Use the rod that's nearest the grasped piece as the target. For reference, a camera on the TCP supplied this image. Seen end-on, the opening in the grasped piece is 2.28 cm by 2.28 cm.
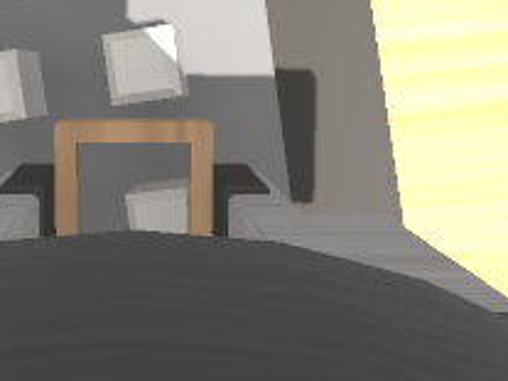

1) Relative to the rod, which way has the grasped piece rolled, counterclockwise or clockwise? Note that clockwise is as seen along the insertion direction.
clockwise
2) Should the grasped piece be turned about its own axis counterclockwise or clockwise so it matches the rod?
counterclockwise
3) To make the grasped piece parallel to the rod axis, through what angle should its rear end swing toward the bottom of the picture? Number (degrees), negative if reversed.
-2.9
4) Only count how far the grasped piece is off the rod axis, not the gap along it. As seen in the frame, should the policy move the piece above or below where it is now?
Below
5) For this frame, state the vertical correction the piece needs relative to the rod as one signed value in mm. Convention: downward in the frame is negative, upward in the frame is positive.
-7.9 mm
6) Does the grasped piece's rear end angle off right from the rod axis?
yes
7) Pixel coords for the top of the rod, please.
(163, 227)
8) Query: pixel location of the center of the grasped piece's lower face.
(133, 192)
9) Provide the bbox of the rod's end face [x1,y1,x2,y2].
[133, 198, 193, 255]
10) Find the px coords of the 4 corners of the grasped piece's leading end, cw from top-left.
(57, 117), (209, 117), (207, 264), (60, 264)
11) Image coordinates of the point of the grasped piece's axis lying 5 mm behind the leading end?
(133, 196)
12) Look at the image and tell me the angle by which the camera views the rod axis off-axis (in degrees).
13.0
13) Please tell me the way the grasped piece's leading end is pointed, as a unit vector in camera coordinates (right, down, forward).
[0.00, -0.14, 0.99]
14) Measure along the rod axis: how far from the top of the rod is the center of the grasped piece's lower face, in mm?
Hard to tell when looking along the axis: roughly 0 to 6 mm. A look from the side would help.
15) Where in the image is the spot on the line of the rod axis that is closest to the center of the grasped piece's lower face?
(161, 230)
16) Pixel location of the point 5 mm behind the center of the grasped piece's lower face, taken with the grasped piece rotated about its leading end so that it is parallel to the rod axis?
(129, 195)
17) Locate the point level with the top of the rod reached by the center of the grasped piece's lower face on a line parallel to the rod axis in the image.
(136, 189)
